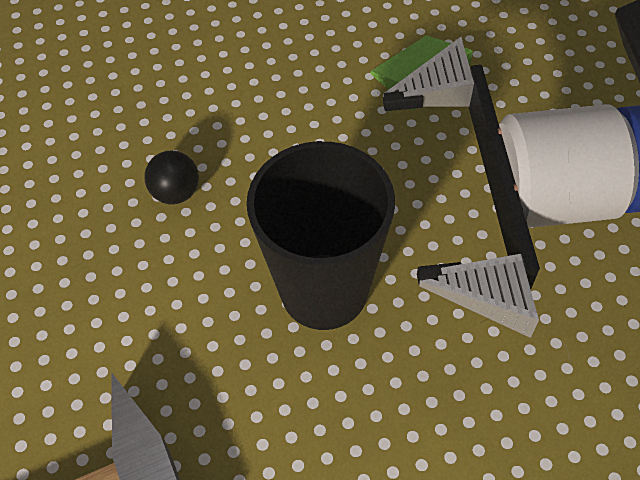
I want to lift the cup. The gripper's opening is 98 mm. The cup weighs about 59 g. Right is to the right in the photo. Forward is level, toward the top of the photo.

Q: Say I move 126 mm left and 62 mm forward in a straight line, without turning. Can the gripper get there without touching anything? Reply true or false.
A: false
